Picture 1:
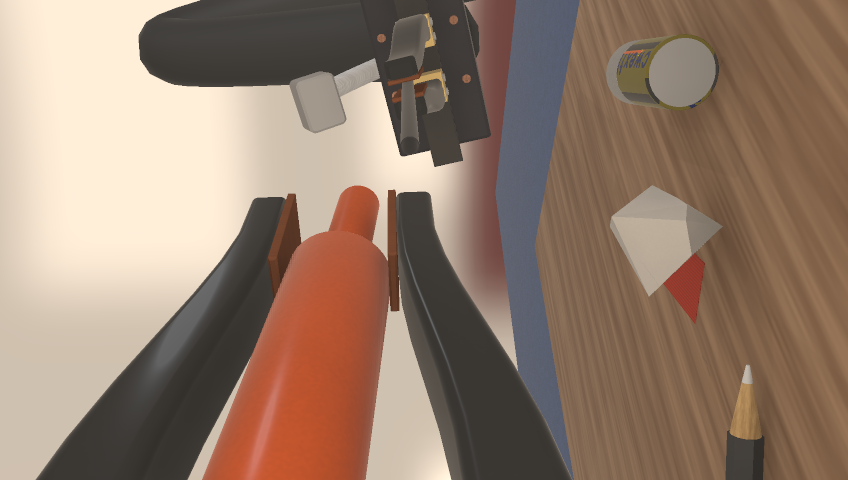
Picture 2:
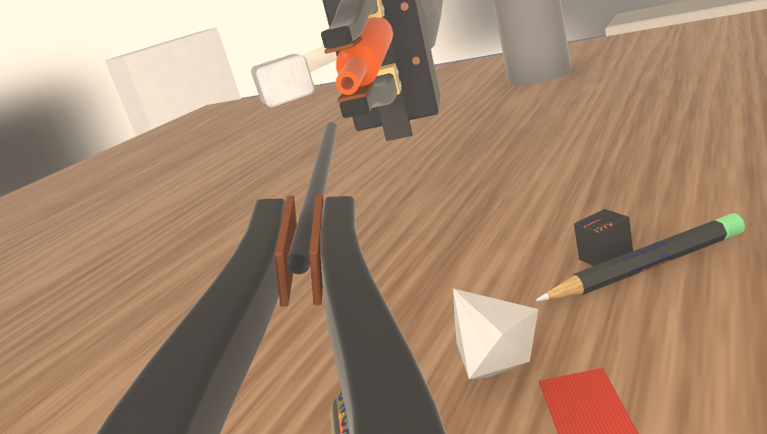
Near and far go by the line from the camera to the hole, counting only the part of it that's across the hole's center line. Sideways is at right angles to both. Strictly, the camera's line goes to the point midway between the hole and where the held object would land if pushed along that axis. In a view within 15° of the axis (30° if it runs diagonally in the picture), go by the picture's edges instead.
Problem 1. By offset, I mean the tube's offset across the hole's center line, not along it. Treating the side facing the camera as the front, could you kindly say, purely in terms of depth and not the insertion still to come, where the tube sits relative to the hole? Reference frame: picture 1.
In front of it
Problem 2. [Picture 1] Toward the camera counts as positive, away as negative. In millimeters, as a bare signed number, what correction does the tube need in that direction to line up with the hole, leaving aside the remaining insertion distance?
-9.3
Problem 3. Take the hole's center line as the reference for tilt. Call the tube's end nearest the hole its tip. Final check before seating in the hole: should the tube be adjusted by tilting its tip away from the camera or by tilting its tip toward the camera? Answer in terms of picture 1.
It should be adjusted by tilting its tip 8° away from the camera.
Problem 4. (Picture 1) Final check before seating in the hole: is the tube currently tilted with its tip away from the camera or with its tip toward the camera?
It is tilted with its tip 8° toward the camera.
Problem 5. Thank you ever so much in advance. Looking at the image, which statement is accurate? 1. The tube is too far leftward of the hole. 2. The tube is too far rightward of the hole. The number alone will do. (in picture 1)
2
